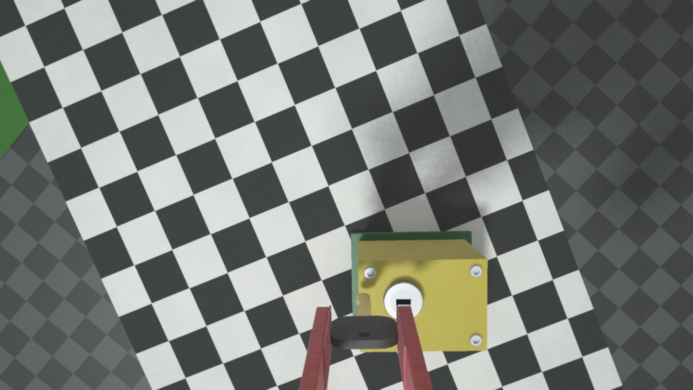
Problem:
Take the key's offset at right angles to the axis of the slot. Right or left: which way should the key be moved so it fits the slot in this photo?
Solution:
right
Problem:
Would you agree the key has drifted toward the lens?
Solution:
Yes
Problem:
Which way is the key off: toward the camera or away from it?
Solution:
Toward the camera, 6.3 mm.
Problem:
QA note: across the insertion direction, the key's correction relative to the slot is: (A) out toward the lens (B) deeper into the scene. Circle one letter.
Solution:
B
